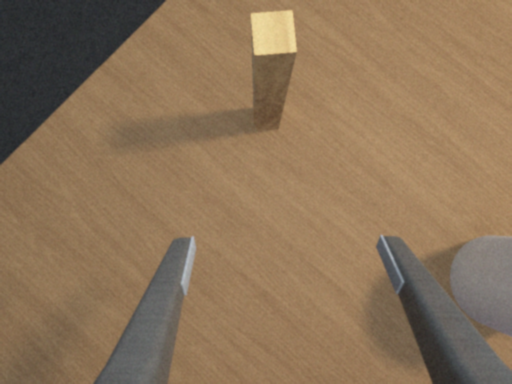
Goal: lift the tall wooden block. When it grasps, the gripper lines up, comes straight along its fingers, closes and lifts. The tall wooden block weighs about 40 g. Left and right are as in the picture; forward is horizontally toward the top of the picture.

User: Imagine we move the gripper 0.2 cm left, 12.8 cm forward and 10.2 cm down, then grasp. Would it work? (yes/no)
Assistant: yes

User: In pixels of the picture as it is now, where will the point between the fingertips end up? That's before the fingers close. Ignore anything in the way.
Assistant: (267, 56)

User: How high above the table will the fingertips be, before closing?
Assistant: 6.8 cm

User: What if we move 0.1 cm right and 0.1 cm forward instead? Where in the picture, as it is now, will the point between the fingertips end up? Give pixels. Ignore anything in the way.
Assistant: (288, 237)

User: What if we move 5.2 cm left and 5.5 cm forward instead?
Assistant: (138, 84)

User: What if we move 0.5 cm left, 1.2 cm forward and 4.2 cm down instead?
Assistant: (266, 211)

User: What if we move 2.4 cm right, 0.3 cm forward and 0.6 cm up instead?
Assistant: (366, 234)

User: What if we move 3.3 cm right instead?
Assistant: (384, 241)

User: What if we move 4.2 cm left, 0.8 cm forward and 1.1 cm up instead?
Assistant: (151, 217)

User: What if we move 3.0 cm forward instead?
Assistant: (285, 152)

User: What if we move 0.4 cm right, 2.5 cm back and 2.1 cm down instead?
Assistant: (291, 301)
